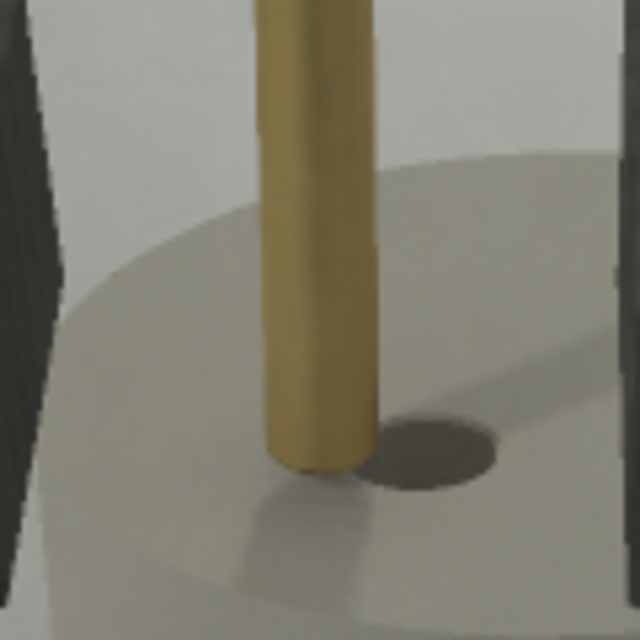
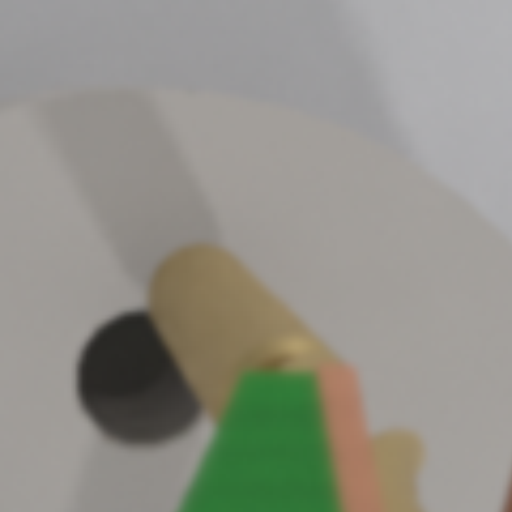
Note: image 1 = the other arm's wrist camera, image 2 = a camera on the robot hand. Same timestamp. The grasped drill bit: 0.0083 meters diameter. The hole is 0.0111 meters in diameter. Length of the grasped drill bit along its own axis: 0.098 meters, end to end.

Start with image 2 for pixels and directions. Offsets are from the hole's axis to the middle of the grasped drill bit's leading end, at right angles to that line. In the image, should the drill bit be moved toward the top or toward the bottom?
Bottom

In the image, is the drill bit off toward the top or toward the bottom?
Top

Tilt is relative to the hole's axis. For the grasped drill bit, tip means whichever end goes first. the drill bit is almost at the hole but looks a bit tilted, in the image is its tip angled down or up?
its tip is angled up.

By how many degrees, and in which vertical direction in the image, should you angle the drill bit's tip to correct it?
2.3° down

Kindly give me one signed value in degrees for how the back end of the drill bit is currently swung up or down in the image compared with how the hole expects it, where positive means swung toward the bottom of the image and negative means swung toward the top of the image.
+2.3°

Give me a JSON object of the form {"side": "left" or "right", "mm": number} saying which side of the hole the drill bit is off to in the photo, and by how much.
{"side": "right", "mm": 4}

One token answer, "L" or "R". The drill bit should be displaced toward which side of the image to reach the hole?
L
